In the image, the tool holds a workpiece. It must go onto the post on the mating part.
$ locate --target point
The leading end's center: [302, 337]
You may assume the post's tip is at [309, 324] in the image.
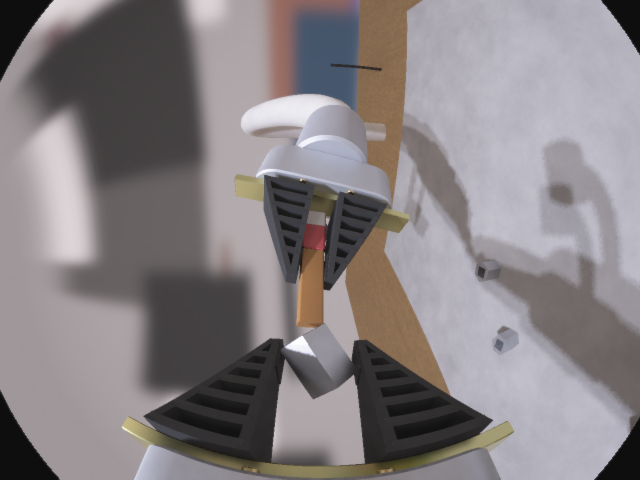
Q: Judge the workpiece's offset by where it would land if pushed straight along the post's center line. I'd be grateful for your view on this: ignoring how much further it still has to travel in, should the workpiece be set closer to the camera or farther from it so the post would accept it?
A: farther
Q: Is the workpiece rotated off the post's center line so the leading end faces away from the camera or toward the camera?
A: Toward
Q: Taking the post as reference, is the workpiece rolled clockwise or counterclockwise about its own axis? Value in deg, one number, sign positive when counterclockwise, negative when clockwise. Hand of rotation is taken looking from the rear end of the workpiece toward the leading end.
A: 10
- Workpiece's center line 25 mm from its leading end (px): [332, 380]
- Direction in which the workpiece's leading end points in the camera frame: [-0.55, -0.75, 0.37]
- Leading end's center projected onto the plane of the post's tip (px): [303, 320]
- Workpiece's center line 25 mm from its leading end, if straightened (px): [301, 389]
